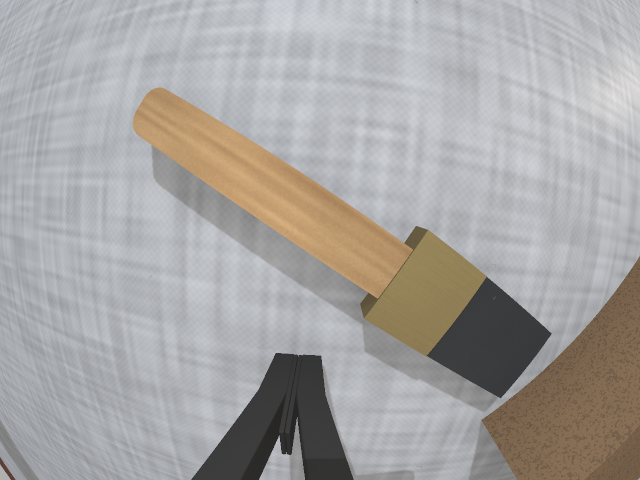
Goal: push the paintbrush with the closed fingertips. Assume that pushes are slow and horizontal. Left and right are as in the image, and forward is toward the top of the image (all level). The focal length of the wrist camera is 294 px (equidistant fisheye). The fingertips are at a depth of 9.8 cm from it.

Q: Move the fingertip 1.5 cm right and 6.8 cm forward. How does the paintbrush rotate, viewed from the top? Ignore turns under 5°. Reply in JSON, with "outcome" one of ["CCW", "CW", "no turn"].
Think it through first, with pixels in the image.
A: The push goes from (298, 366) to (342, 168).
In the image, it goes mostly up.
The center of mass is at (381, 262).
The push's line passes left of the center of mass.
Pushing up, left of the center of mass, turns it clockwise.
Answer: {"outcome": "CW"}

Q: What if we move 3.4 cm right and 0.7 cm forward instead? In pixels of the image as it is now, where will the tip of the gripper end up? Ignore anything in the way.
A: (395, 350)

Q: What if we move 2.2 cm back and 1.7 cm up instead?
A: (295, 441)
